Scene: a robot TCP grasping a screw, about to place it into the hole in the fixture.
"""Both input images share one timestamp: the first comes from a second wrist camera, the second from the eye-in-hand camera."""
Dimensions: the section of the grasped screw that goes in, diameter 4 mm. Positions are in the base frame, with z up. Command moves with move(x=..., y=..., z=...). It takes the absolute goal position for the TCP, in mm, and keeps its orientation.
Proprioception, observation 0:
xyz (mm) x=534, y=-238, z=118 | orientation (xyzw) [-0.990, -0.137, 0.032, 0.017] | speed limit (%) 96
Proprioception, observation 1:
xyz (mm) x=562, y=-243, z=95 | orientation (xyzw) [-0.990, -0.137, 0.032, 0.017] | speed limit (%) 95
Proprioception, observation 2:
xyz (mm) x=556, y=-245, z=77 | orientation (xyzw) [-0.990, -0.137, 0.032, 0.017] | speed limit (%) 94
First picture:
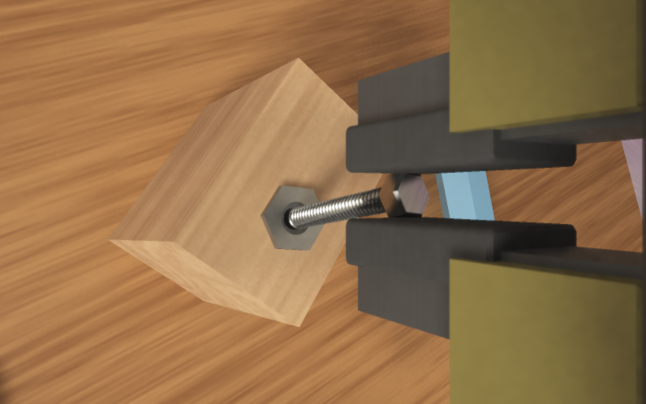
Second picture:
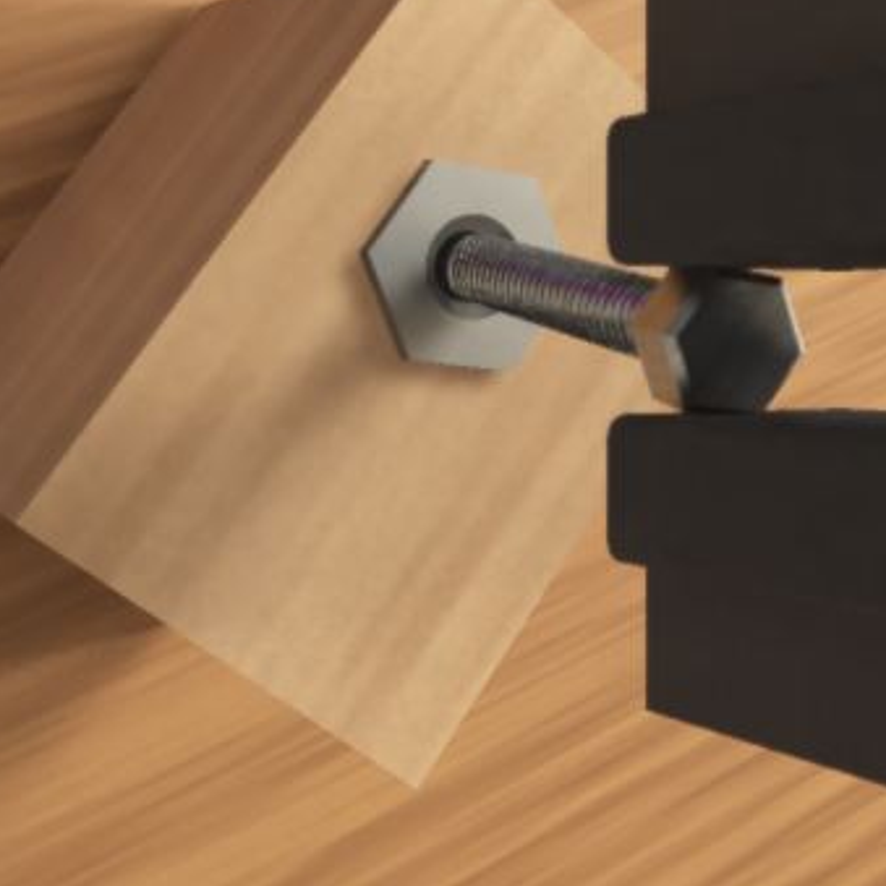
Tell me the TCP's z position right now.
77

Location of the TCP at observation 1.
x=562, y=-243, z=95
